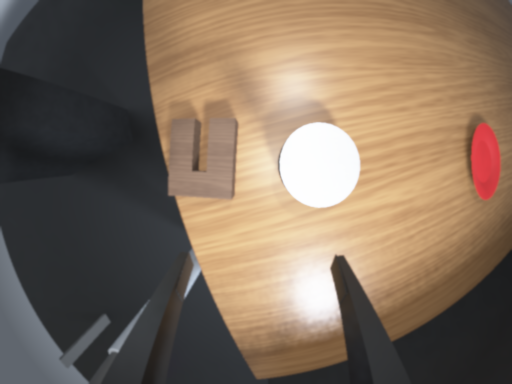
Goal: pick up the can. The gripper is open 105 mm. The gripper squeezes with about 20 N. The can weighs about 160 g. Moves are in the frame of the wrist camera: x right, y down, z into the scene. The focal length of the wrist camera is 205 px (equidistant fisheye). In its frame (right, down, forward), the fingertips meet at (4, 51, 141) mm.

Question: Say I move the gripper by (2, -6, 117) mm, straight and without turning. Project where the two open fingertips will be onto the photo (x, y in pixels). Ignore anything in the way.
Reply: (220, 225) and (301, 227)

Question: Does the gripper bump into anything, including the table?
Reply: Yes.

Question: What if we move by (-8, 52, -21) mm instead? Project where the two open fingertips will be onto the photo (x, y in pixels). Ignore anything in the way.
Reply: (180, 328) and (323, 334)

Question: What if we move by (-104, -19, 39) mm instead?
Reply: (113, 221) and (202, 228)

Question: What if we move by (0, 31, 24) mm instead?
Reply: (202, 282) and (319, 285)

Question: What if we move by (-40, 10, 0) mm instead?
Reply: (147, 265) and (279, 277)
